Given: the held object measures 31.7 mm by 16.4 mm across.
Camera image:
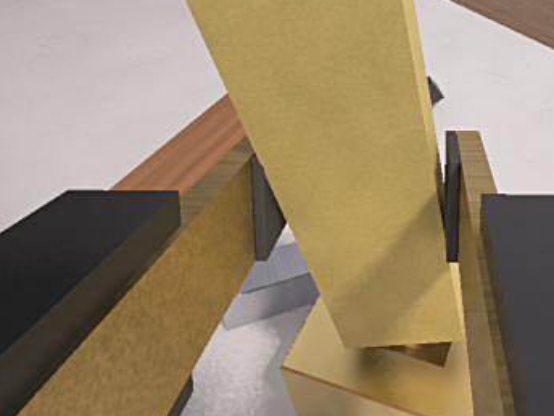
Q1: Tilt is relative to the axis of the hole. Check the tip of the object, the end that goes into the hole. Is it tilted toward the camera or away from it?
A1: Away from it
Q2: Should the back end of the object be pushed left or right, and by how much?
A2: Right, 6°
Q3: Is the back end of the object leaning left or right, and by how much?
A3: Left, 6°
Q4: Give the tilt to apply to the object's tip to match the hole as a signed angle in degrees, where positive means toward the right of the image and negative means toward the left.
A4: -6°
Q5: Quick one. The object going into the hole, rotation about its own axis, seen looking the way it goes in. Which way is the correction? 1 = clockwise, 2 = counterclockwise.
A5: 1
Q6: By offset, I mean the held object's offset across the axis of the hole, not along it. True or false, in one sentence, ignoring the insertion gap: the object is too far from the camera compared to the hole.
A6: False, it is not too far from the camera.
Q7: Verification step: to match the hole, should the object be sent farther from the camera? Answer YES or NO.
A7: YES
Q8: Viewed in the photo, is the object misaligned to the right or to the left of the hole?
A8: Right
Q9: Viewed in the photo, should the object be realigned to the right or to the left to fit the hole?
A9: Left
